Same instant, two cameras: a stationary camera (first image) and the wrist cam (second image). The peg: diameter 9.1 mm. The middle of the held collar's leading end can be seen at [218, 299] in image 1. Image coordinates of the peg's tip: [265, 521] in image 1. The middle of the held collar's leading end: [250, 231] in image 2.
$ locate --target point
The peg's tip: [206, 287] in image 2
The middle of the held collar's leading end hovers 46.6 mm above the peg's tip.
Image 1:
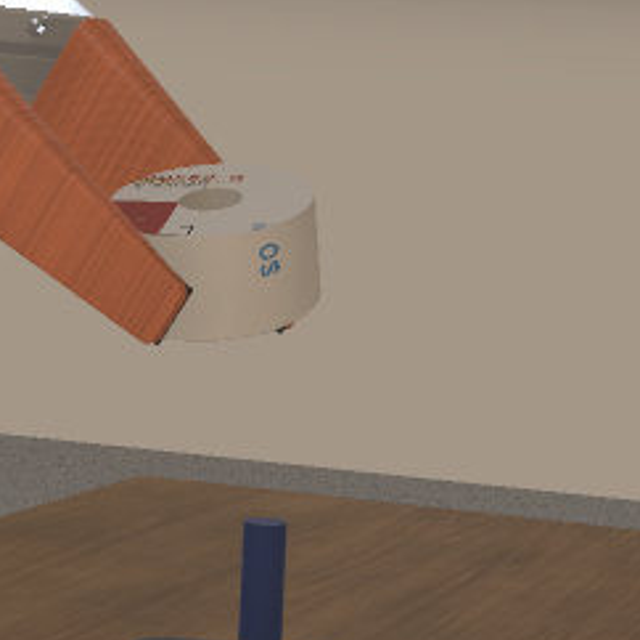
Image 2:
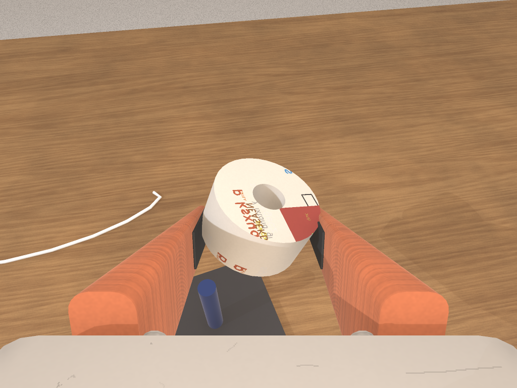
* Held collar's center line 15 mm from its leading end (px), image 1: [212, 227]
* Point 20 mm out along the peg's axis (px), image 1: [269, 424]
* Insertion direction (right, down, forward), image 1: [-0.04, 1.00, 0.04]
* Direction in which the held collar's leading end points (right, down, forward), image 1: [0.06, 0.93, 0.36]
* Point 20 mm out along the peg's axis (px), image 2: [201, 267]
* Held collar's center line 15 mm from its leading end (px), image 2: [263, 207]
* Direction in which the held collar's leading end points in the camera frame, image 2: [-0.33, 0.68, 0.66]
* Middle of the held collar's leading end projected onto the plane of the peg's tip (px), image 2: [252, 285]
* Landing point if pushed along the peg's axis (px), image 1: [208, 537]
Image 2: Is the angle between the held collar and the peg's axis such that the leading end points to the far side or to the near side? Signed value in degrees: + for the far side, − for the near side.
-1.5
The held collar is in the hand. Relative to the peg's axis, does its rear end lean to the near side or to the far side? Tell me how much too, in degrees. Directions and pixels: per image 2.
1.5° to the far side
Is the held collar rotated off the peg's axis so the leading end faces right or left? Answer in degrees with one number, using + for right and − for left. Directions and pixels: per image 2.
-19.9
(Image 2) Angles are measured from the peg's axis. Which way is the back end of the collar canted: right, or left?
It's canted right.
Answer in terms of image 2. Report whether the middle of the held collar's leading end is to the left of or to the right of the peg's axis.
Right
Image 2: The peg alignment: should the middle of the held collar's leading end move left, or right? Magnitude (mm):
22 mm left
